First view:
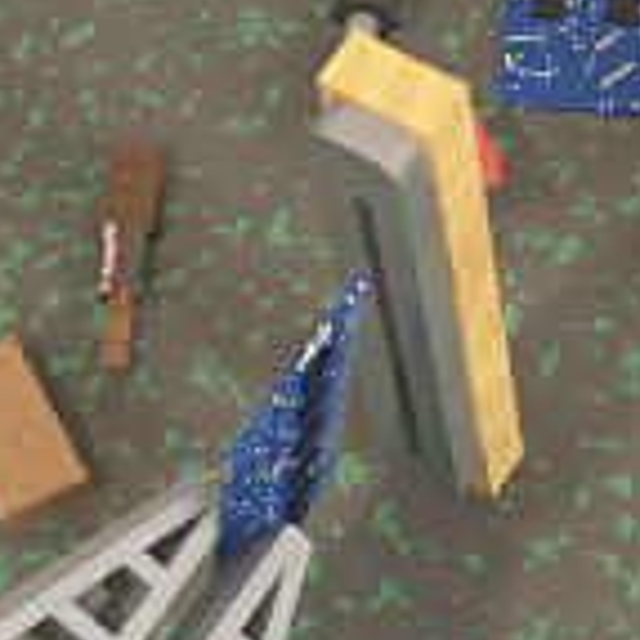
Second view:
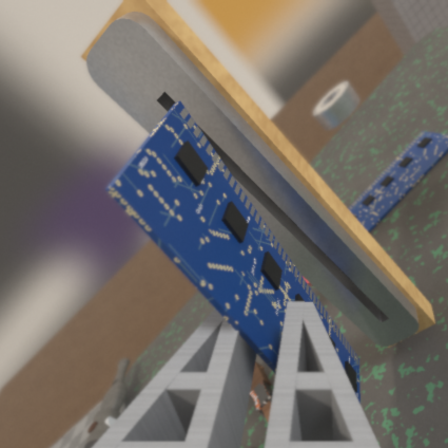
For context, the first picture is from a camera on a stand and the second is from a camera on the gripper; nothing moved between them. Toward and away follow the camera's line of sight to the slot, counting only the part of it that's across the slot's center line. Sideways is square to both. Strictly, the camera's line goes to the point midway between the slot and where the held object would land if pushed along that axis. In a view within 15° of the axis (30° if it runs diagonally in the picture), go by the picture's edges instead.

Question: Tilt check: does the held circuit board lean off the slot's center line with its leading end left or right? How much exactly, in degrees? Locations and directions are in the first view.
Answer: right, 1°
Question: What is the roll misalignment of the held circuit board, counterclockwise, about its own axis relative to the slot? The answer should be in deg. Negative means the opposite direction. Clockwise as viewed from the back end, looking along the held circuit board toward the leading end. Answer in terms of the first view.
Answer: -12
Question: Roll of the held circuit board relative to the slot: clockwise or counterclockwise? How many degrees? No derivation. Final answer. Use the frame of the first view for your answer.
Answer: clockwise, 12°
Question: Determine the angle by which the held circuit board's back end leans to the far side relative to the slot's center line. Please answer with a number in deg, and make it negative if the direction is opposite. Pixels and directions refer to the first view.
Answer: 0
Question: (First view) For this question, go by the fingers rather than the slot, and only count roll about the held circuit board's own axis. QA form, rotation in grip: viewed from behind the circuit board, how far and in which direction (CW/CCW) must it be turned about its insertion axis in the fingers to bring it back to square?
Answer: 26° CW
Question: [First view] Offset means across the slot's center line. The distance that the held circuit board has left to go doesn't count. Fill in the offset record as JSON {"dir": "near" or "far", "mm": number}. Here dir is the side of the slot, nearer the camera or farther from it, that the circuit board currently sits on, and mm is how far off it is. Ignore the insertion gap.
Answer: {"dir": "far", "mm": 1.9}
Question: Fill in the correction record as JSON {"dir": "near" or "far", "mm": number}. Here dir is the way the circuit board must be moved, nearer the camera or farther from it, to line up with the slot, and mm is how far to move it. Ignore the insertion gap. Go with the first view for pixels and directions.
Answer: {"dir": "near", "mm": 1.9}
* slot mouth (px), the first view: (391, 339)
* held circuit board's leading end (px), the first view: (345, 381)
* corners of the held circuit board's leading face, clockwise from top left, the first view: (359, 278), (368, 284), (333, 471), (325, 466)
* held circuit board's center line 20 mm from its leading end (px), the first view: (276, 476)
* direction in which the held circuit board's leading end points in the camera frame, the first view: [0.52, -0.79, 0.33]
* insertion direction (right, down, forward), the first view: [0.51, -0.80, 0.32]
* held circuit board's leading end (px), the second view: (287, 259)
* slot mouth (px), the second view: (295, 230)
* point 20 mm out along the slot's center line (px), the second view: (289, 276)
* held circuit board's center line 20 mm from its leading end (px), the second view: (279, 311)
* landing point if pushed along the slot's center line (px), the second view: (290, 238)
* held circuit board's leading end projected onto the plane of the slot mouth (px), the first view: (378, 334)
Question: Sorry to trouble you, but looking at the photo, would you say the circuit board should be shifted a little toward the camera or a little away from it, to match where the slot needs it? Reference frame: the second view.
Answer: toward
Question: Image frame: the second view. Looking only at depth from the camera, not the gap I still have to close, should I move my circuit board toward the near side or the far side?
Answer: Toward the near side.
